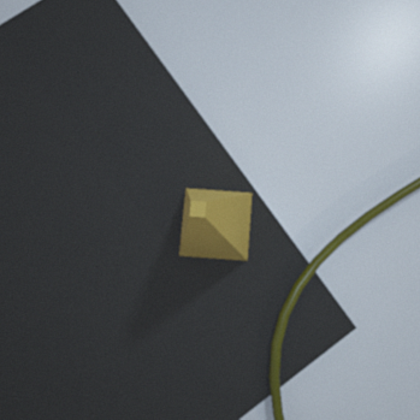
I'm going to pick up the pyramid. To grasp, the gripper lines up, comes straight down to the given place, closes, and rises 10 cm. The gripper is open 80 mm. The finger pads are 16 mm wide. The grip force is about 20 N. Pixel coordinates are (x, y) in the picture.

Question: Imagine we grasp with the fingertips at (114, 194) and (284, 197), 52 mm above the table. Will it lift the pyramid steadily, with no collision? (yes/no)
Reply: yes
